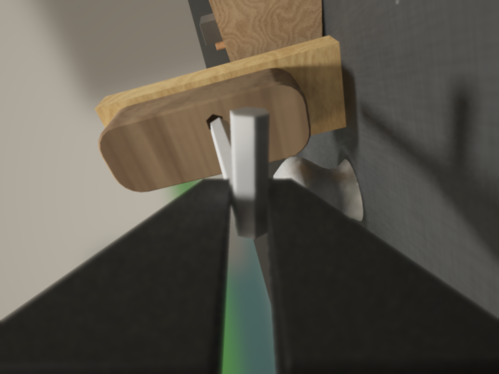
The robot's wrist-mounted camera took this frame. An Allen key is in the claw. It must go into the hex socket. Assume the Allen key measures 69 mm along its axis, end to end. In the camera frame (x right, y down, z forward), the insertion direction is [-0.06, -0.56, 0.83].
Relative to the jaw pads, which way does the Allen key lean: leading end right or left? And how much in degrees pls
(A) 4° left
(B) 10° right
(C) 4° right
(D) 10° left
D
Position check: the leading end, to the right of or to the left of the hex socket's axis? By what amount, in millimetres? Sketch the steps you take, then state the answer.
Leading end at [219, 126], hex socket at [215, 122]
Gap along the axis ≈ 7.9 mm
Pushed straight in, it lands at [219, 119]
Its miss has a component of 4.2 px right
Scale that way ≈ 2.42 px/mm
Offset = 4.2 / 2.42 = 1.7 mm
=> Right, 1.7 mm
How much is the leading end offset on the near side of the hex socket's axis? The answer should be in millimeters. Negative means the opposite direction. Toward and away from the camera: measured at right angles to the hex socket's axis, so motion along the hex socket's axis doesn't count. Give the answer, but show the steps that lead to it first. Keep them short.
Leading end at [219, 126], hex socket at [215, 122]
Gap along the axis ≈ 7.9 mm
Pushed straight in, it lands at [219, 119]
Its miss has a component of 4.2 px to the near side
Scale that way ≈ 2.26 px/mm
Offset = 4.2 / 2.26 = 1.9 mm
=> 1.9
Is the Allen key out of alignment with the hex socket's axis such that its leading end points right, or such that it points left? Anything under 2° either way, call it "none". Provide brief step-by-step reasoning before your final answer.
Leading end at [219, 126]
50 mm back along its center line: [240, 183]
If it were straight, that would be at [215, 203]
The difference has a component of 22.3 px right
At about 3.79 px/mm, that's 22.3 / 3.79 = 5.9 mm
Its tail end leans asin(5.9 / 50) = 7° that way, so its leading end points left
=> Left
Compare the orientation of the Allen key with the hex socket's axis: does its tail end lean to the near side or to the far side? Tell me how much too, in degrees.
Near side, 7°
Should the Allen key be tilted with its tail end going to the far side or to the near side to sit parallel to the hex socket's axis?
Far side
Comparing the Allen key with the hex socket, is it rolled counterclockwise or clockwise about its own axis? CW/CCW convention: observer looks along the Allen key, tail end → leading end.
Clockwise
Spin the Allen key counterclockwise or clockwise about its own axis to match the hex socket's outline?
Counterclockwise
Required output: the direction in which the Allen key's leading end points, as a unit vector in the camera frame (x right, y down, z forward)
[-0.19, -0.46, 0.87]
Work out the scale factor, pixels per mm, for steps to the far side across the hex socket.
2.2
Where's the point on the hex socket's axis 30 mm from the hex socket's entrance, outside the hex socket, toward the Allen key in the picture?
[212, 158]
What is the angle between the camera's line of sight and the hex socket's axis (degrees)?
23°
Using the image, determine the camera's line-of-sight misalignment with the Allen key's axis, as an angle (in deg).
18°
